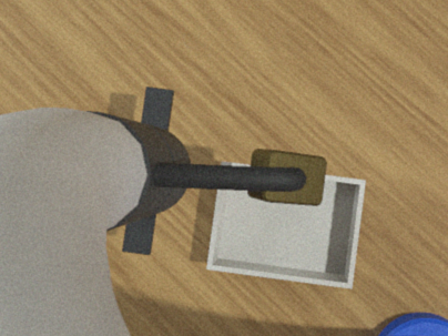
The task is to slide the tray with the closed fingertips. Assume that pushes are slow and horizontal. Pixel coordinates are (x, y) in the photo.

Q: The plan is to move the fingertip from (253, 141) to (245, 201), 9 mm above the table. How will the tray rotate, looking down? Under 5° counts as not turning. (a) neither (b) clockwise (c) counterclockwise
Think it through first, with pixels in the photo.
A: In the photo, it goes mostly down.
The center of mass is at (287, 221).
The push's line passes left of the center of mass.
Pushing down, left of the center of mass, turns it counterclockwise.
Answer: c
